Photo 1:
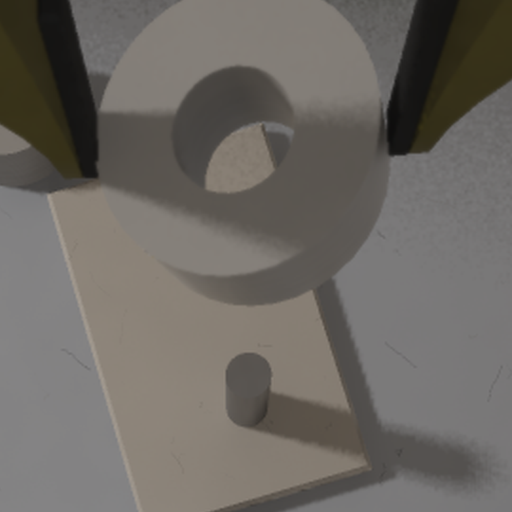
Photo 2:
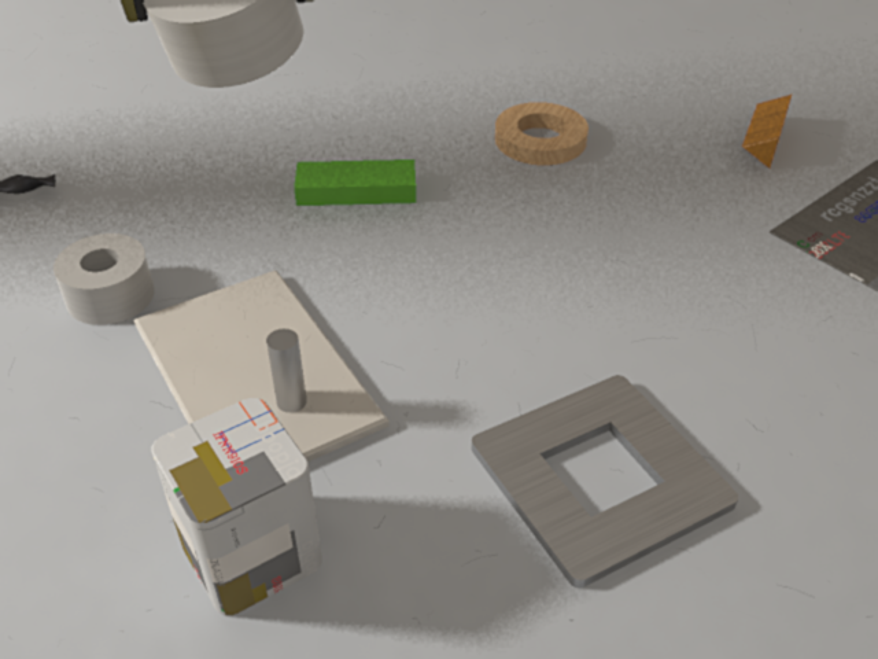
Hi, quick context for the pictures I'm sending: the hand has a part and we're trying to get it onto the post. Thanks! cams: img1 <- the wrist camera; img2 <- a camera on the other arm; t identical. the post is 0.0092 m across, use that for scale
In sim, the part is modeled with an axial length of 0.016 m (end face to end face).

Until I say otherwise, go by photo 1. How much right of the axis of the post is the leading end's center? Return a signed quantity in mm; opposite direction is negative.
0.1

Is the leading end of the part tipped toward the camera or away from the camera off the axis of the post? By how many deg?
Away, 8°

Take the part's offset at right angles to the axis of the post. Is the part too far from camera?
No

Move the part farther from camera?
Yes

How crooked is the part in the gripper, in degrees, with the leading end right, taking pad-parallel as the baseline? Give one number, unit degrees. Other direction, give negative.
11
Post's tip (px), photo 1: (248, 375)
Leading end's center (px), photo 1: (259, 177)
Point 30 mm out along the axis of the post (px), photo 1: (250, 327)
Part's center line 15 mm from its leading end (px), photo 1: (234, 133)
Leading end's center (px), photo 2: (237, 44)
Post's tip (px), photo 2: (282, 339)
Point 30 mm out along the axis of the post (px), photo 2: (269, 256)
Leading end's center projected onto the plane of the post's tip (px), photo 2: (283, 341)
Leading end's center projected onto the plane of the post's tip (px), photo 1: (248, 380)

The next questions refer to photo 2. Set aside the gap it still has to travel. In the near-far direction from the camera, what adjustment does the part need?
Move it farther from the camera.

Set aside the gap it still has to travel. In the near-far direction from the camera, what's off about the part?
It's too near the camera.
